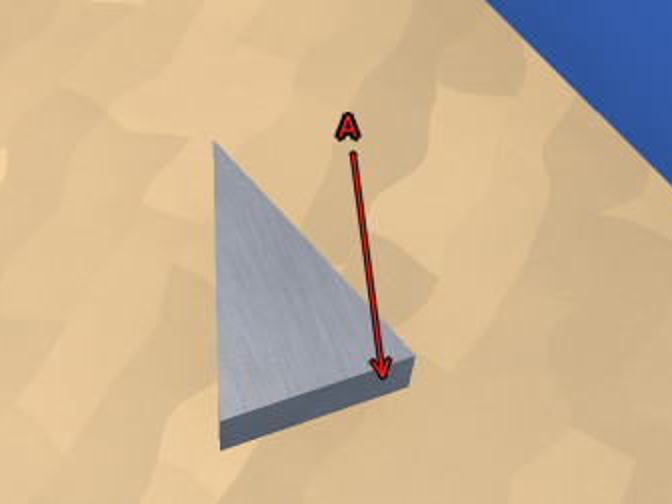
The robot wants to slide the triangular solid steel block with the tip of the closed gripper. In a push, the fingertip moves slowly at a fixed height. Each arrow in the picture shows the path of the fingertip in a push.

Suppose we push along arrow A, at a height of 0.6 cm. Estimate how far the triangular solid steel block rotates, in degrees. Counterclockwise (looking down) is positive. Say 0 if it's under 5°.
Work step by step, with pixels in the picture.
The push goes from [353, 153] to [382, 376].
In the picture, it goes mostly down.
The center of mass is at [279, 313].
The push's line passes right of the center of mass.
Pushing down, right of the center of mass, turns it clockwise.
Answer: -19
